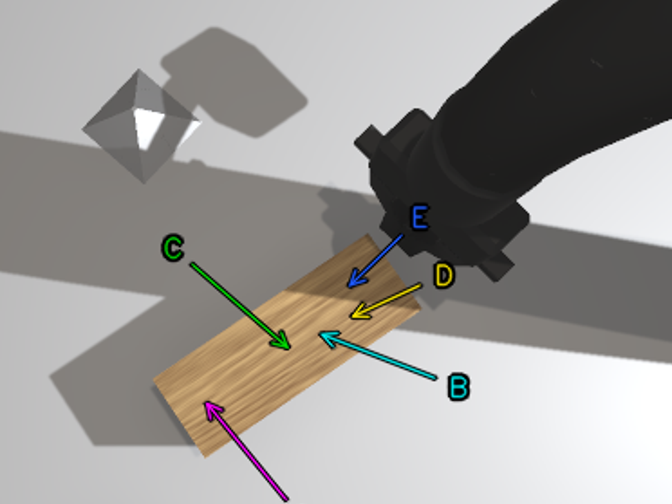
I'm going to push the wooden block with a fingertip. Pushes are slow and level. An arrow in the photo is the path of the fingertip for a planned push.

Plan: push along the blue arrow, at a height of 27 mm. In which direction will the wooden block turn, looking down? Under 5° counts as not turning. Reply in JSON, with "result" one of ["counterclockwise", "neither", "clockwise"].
{"result": "neither"}
